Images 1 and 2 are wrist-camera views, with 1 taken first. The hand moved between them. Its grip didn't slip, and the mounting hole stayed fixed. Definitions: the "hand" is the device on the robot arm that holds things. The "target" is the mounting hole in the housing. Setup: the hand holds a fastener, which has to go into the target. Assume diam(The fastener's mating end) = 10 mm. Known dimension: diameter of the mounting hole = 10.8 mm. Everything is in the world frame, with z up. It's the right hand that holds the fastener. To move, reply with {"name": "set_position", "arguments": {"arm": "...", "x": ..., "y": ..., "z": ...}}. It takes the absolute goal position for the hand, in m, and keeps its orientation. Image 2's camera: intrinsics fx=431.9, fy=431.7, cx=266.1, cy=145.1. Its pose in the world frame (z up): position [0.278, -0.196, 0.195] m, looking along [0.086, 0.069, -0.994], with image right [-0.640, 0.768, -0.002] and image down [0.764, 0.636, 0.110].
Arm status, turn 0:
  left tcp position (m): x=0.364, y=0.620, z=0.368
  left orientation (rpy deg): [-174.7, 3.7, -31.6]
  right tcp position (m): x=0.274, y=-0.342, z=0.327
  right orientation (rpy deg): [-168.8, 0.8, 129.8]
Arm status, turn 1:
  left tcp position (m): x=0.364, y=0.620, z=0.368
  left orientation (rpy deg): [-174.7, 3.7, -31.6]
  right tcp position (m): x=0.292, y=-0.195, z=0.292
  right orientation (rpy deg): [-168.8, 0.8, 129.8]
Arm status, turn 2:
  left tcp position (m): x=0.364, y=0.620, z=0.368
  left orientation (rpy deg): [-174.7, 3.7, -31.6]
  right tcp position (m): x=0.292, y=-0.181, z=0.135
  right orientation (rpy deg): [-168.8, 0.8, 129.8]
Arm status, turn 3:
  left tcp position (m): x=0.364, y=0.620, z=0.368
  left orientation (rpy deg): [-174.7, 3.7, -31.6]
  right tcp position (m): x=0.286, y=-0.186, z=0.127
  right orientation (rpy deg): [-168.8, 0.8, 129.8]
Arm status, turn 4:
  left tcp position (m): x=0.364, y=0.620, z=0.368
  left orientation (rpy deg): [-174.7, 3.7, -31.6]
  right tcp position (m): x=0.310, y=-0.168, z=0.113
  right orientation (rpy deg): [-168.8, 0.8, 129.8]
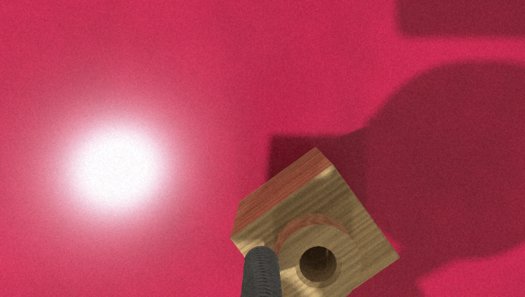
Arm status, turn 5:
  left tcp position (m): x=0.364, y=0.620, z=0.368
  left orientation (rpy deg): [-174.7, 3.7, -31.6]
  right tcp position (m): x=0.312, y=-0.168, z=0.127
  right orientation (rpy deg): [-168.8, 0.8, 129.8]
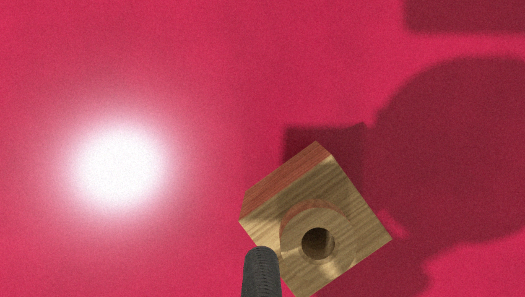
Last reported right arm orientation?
[-168.8, 0.8, 129.8]

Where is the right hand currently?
x=0.312, y=-0.168, z=0.127

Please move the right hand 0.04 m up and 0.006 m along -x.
{"name": "set_position", "arguments": {"arm": "right", "x": 0.306, "y": -0.168, "z": 0.167}}
